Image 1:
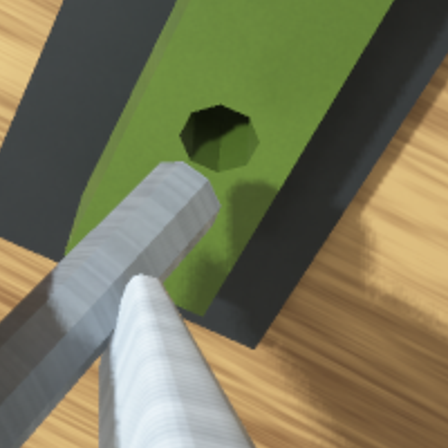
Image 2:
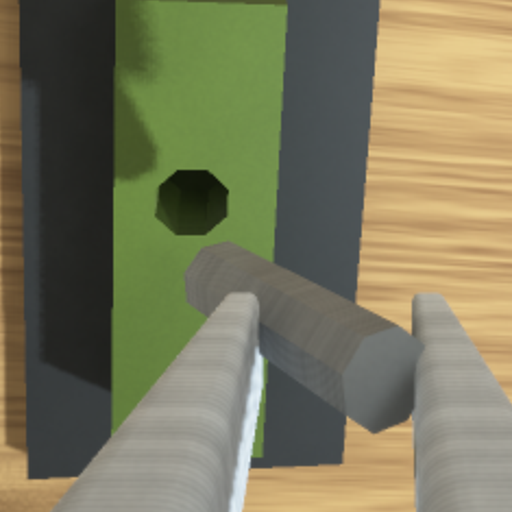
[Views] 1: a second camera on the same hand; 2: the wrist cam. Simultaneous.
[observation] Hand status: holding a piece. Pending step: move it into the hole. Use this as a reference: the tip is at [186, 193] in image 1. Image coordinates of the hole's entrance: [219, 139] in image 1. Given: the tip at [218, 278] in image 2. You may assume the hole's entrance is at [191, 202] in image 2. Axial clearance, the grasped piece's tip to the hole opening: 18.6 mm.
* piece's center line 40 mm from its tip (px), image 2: [377, 373]
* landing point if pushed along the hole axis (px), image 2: [220, 213]
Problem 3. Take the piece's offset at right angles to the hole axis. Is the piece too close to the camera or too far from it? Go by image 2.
Too far
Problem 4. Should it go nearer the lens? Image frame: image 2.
Yes
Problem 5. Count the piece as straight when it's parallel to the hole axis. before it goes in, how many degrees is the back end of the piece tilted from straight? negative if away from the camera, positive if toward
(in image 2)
+17°
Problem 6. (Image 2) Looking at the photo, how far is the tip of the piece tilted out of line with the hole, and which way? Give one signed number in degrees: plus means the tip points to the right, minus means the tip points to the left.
-22°
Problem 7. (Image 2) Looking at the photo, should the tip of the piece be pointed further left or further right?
It should be pointed further right.
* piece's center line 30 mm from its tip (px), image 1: [36, 354]
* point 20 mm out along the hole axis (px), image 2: [185, 272]
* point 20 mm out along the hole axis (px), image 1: [211, 224]
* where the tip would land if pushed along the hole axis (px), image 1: [196, 117]
